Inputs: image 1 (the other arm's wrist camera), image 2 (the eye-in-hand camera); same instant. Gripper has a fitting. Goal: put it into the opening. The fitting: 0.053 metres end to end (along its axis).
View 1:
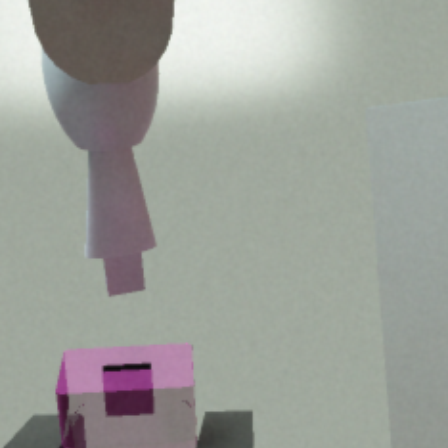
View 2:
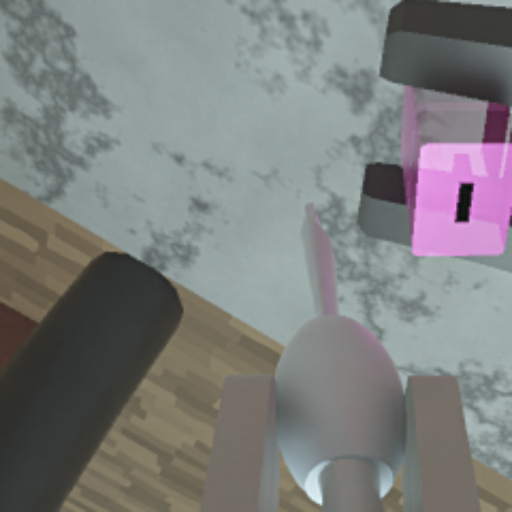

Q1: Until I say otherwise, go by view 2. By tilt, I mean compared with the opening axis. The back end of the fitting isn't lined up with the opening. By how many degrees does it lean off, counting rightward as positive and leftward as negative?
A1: +5°

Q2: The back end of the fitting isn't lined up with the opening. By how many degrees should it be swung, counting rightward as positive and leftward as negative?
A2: -5°

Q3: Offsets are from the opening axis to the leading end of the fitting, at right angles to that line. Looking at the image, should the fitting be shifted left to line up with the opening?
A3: No

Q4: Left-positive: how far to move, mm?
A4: -17.1 mm

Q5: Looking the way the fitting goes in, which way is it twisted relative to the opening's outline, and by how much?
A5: Counterclockwise, 14°

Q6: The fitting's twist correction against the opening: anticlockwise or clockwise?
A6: The twist correction is clockwise.

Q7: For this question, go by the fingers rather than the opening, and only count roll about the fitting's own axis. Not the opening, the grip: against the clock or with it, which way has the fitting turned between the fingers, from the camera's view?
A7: against

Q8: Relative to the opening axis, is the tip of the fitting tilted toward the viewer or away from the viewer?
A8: Toward

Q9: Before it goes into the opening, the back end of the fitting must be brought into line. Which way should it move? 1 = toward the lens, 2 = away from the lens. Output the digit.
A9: 1

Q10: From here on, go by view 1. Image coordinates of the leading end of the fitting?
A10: [126, 291]

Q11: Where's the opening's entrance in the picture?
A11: [126, 367]

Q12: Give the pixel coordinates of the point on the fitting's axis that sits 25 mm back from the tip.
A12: [104, 99]

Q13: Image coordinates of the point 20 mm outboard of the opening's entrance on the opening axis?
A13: [112, 196]

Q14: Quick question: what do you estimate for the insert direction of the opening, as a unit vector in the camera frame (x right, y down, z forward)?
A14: [0.00, 0.91, 0.42]

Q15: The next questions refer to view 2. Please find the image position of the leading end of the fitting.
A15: [314, 219]

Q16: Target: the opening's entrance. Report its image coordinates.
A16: [464, 202]

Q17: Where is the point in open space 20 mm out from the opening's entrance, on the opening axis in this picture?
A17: [486, 321]

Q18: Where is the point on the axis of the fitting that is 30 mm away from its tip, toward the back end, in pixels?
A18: [341, 421]

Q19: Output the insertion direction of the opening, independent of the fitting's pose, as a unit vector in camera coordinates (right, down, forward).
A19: [-0.02, -0.77, 0.63]

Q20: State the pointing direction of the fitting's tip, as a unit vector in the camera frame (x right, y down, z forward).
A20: [-0.10, -0.78, 0.61]

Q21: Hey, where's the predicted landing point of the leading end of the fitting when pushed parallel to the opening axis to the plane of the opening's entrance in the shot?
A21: [314, 208]

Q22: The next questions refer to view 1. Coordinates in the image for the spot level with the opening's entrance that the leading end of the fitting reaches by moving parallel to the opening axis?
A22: [127, 307]

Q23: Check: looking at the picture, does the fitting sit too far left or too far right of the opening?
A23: Too far right
